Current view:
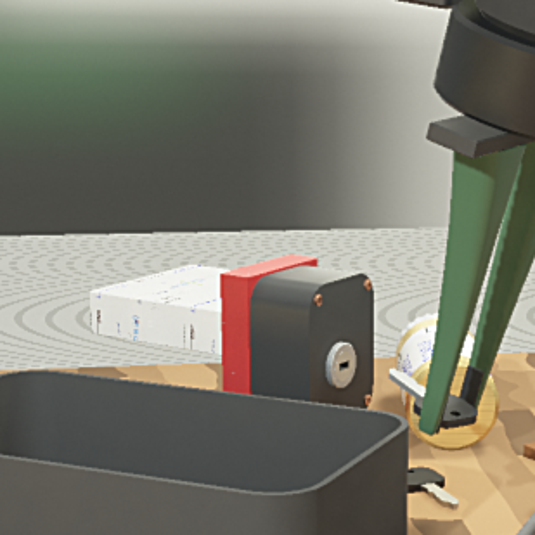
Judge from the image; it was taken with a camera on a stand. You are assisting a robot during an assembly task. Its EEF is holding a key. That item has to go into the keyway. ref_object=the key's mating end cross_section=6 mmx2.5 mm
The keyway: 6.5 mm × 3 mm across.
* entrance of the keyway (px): [343, 365]
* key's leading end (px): [391, 371]
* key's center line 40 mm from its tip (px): [451, 415]

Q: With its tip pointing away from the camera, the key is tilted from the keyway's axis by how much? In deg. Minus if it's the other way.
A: 18

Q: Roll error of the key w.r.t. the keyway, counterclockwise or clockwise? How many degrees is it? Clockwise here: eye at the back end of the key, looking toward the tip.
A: Unclear from this view: somewhere between 11 deg clockwise and 38 deg counterclockwise. A closer look or another angle would help.

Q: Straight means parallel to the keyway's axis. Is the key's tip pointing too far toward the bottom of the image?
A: No

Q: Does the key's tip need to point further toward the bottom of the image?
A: Yes
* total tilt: 25 deg
